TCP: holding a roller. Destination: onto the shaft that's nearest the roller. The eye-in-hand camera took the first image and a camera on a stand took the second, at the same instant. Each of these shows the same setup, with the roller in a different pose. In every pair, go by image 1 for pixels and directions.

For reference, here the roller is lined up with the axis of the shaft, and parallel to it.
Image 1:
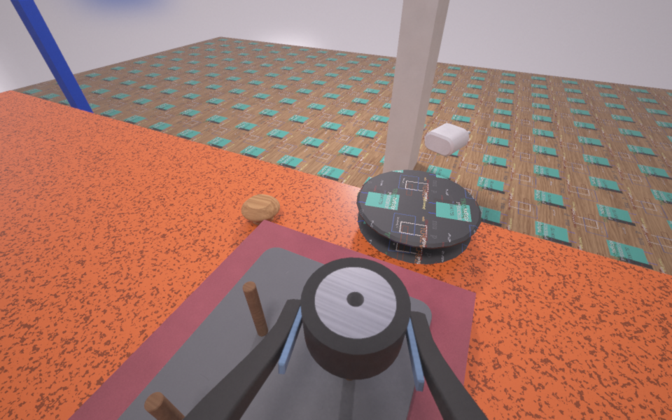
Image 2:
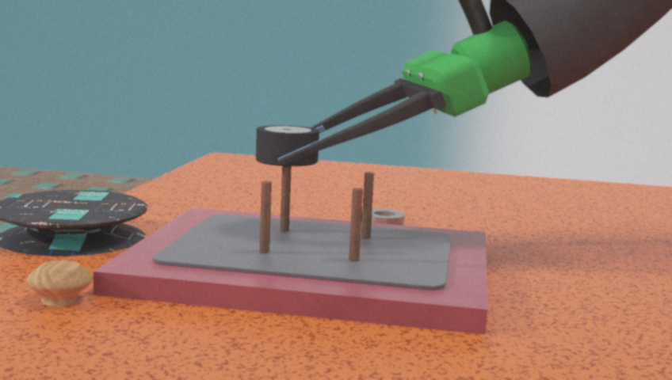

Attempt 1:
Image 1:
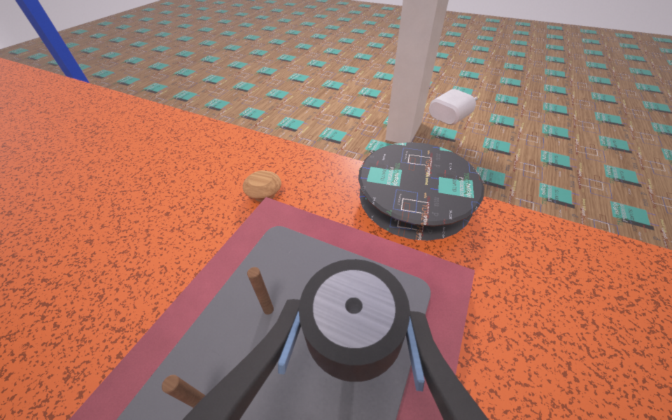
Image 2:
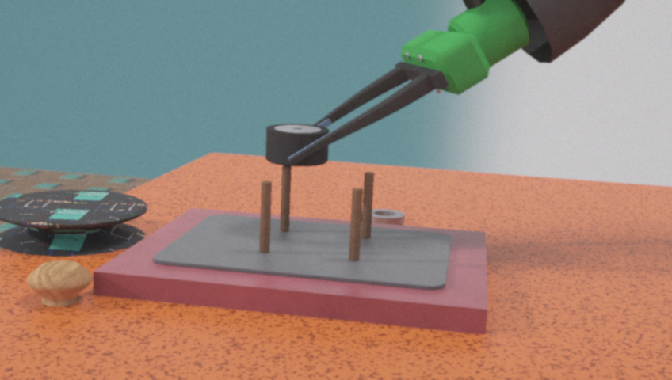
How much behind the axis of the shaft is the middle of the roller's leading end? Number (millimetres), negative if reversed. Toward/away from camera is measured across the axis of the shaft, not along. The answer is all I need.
-7
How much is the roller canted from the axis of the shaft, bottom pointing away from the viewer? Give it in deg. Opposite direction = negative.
0
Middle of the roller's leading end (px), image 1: (353, 328)
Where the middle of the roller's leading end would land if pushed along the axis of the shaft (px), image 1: (353, 331)
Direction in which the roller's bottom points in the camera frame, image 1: [0.04, 0.68, 0.73]

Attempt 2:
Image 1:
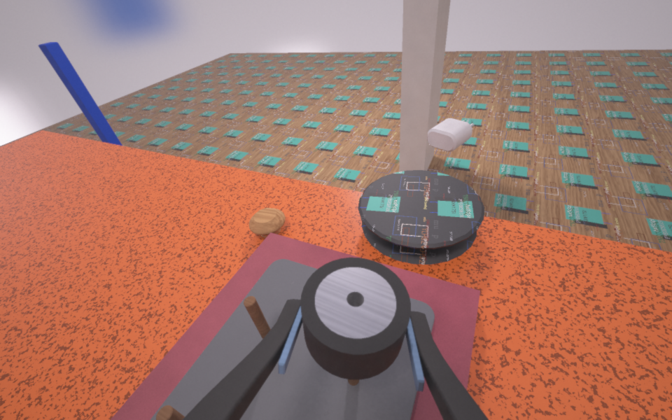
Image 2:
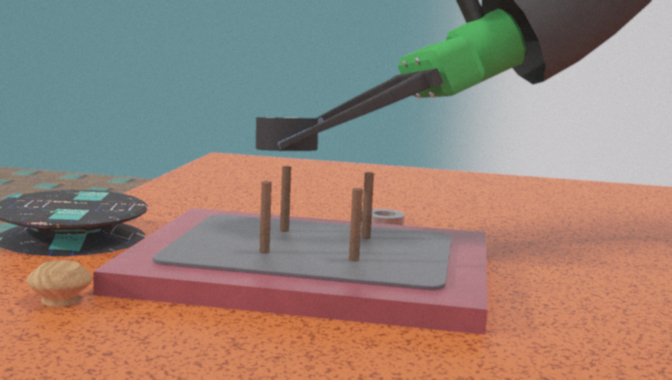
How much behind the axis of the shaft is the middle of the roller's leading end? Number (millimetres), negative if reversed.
-1
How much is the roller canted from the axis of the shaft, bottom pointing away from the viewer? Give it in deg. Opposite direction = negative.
1
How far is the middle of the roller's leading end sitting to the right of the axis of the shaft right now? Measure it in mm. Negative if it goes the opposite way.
4
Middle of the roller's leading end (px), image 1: (353, 328)
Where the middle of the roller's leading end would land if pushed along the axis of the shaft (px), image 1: (355, 340)
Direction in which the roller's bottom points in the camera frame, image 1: [0.00, 0.77, 0.64]

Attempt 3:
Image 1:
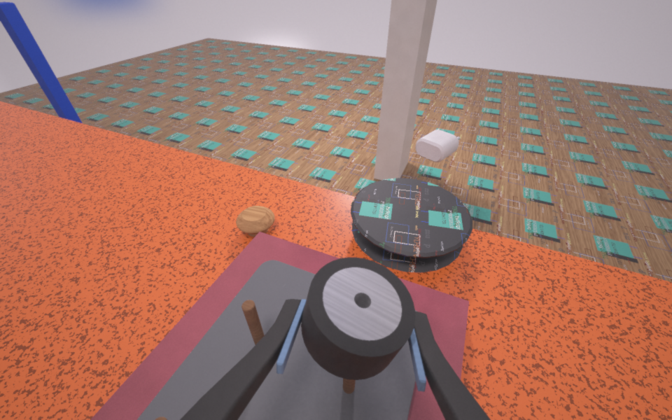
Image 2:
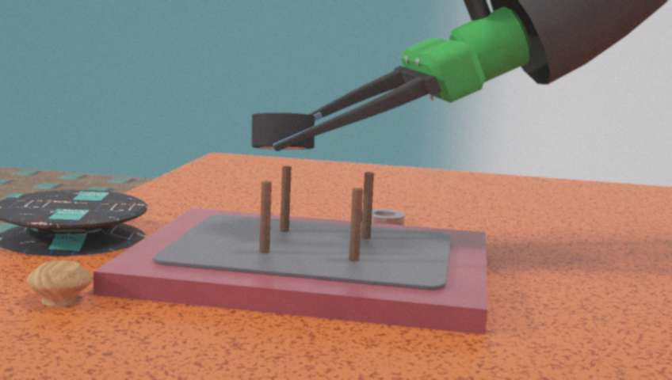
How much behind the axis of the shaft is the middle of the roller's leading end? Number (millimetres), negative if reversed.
3
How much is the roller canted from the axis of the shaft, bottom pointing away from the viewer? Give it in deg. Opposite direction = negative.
0
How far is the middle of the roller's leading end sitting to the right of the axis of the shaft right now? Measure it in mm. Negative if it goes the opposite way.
-1
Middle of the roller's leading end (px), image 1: (349, 327)
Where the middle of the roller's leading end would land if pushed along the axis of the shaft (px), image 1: (348, 342)
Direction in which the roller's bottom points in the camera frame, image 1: [-0.20, 0.74, 0.65]

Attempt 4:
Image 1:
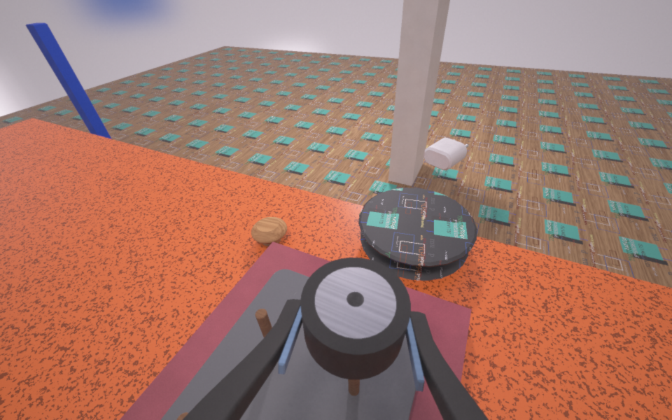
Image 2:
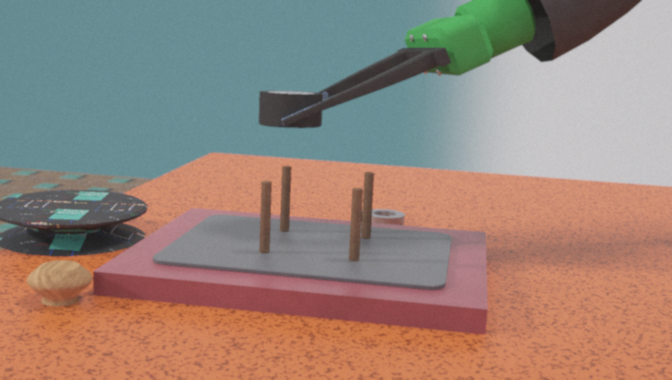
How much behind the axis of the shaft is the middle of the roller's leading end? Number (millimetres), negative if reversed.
-1
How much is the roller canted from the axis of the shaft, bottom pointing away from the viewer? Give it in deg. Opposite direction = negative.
0
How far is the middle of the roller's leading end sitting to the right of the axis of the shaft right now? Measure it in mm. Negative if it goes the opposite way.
0
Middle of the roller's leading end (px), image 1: (353, 328)
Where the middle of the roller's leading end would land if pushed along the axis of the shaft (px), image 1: (353, 357)
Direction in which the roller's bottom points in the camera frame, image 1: [0.00, 0.77, 0.64]
